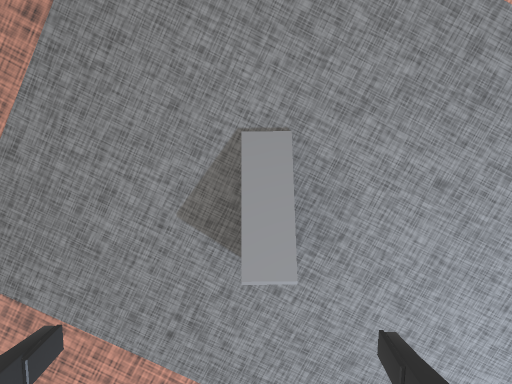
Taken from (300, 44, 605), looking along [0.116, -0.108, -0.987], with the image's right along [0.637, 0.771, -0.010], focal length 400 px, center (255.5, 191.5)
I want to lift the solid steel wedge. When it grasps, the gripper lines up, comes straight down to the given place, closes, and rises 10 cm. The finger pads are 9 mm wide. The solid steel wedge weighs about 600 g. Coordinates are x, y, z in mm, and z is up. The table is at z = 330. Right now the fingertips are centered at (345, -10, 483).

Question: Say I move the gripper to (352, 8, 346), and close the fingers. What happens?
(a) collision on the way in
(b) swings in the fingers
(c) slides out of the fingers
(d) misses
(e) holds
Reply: e

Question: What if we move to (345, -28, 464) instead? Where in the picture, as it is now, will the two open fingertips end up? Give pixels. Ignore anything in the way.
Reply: (52, 339) and (324, 344)

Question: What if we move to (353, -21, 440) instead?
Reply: (105, 313) and (339, 317)

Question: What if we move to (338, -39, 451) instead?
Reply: (37, 327) and (287, 331)

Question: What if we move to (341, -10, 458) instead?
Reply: (87, 296) and (352, 300)

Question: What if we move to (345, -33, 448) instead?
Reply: (64, 326) and (308, 330)

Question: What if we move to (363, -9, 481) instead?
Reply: (104, 371) and (410, 377)
